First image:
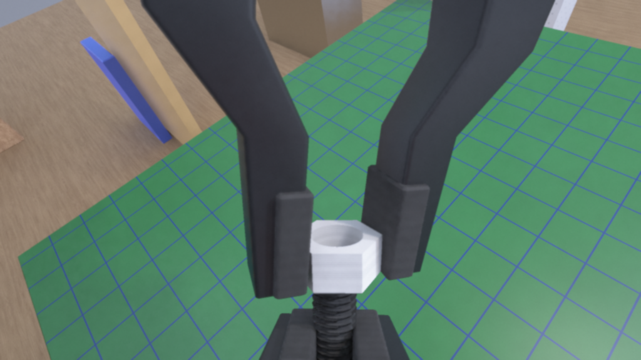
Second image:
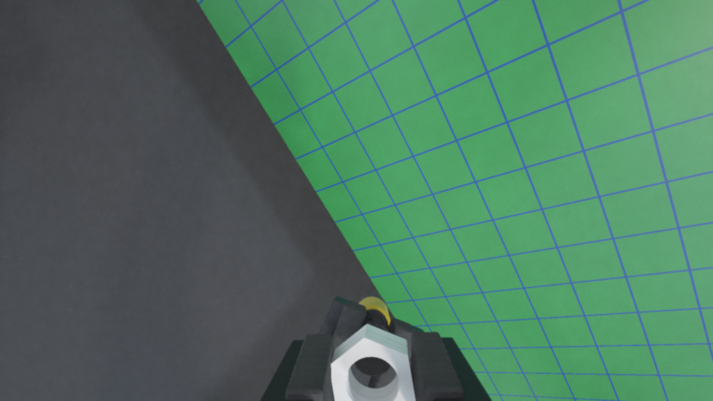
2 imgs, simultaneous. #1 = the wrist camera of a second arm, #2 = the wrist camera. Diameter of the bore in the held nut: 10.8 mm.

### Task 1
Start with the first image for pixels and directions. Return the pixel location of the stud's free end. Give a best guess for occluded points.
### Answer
(334, 278)

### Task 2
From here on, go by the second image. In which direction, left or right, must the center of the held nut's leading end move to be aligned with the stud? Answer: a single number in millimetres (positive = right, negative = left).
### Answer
-0.1

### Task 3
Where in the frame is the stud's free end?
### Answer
(373, 354)

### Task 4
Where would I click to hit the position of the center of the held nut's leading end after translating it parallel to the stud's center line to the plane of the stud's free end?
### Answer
(373, 361)

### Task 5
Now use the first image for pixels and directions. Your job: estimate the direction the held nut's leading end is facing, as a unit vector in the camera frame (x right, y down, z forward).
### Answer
[0.03, 0.96, 0.26]

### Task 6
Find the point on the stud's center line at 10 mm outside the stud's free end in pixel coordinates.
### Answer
(334, 234)

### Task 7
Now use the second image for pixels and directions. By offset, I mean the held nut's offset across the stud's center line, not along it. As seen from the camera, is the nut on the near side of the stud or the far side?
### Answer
far

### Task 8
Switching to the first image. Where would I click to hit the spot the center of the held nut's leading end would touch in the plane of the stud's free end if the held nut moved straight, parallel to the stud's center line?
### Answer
(337, 281)

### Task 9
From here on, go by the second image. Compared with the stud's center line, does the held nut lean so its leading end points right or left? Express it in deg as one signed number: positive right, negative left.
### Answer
+4

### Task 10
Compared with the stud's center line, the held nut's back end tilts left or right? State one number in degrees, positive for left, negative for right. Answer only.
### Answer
+4

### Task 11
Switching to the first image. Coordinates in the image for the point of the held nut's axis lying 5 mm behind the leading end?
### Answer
(337, 250)

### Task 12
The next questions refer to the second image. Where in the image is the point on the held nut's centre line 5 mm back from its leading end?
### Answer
(372, 375)

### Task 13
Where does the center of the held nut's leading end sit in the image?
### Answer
(374, 364)

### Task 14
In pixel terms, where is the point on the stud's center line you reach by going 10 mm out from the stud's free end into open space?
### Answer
(373, 368)

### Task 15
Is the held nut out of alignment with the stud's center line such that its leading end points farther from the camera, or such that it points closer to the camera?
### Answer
closer

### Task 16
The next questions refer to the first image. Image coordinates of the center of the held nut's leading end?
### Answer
(337, 271)
